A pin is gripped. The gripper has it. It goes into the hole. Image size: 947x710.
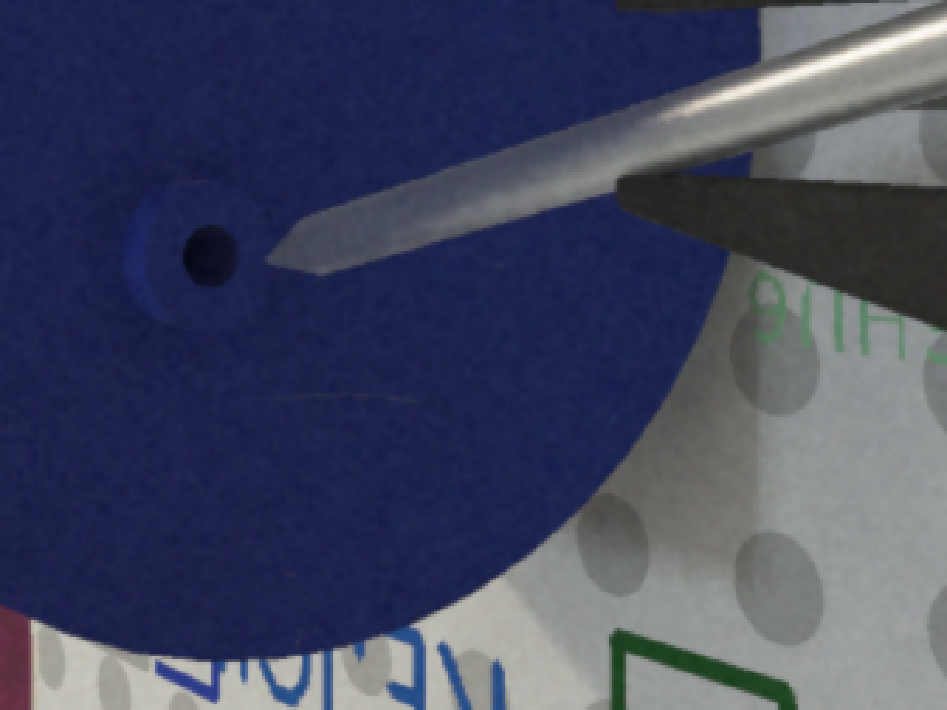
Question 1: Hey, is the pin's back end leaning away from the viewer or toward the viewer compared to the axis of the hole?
toward
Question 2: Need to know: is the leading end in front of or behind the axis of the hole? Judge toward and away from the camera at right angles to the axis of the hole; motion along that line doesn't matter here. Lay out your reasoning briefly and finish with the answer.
Leading end at x=269, y=259, hole at x=210, y=256
Gap along the axis ≈ 2.7 mm
Pushed straight in, it lands at x=249, y=257
Its miss has a component of 38.6 px away from the viewer
Scale that way ≈ 11.41 px/mm
Offset = 38.6 / 11.41 = 3.4 mm
=> behind
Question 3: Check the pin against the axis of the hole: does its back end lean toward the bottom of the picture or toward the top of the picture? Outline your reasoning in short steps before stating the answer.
Leading end at x=269, y=259
50 mm back along its center line: x=780, y=99
If it were straight, that would be at x=815, y=337
The difference has a component of 230.9 px toward the top of the picture
At about 19.28 px/mm, that's 230.9 / 19.28 = 12.0 mm
Its back end leans asin(12.0 / 50) = 14° that way, so its leading end points toward the bottom of the picture
=> up
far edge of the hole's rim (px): x=238, y=260
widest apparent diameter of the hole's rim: 63 px
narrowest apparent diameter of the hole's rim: 55 px
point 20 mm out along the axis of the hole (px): x=371, y=279
